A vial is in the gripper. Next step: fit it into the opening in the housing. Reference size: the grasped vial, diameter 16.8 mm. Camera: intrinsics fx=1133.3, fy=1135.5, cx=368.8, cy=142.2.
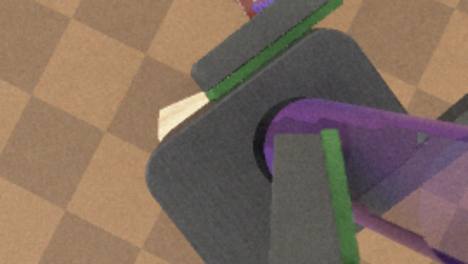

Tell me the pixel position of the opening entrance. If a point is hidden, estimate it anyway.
(302, 145)
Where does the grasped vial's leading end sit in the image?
(310, 146)
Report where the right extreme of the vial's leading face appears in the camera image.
(351, 145)
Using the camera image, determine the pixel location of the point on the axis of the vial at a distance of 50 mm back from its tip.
(419, 182)
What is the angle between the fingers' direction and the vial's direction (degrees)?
23°
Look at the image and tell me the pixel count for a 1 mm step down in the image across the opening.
5.0
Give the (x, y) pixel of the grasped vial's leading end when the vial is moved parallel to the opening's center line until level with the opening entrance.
(301, 130)
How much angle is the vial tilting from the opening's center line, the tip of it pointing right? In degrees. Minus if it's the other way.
-13
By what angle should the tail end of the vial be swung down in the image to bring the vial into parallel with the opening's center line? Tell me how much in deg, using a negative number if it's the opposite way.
1
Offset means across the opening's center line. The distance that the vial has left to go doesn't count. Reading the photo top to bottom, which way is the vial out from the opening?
Toward the top
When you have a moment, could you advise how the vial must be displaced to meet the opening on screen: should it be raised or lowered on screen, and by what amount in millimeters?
Lowered, 3.1 mm
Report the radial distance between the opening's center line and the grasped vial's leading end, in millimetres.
3.1 mm
